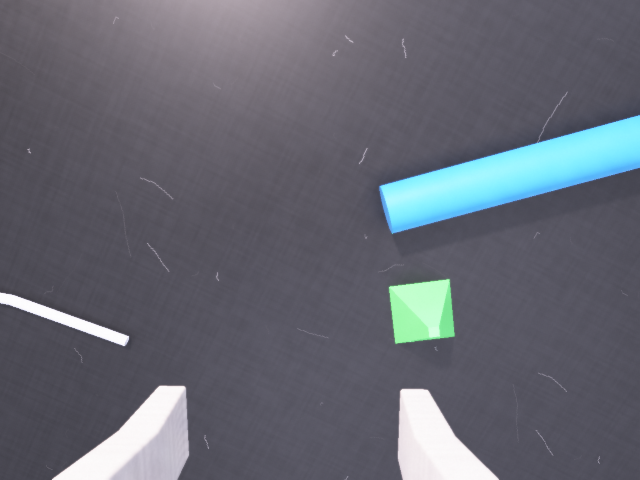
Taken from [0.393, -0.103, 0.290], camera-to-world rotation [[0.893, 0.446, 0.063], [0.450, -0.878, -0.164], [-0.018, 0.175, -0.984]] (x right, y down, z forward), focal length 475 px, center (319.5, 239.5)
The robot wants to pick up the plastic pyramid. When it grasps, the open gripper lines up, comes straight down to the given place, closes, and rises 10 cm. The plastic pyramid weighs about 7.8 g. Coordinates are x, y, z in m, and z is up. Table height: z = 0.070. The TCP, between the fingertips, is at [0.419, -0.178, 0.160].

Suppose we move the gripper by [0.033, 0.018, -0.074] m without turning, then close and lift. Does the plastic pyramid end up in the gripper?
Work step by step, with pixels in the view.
Open fingertips: [318, 330] and [458, 332]
Their height above the table: 0.017 m
Way in: clear.
The fingers overlap it by 0.010 m from their tips.
Width at the pads: 0.013 m
Once gripped, the pads press on it about 25° from head-on.
Weight: about 7.8 g
Center of mass: [425, 317], 0.000 m horizontally from the middle of where it's gripped
The pads can hold that.
Answer: Yes
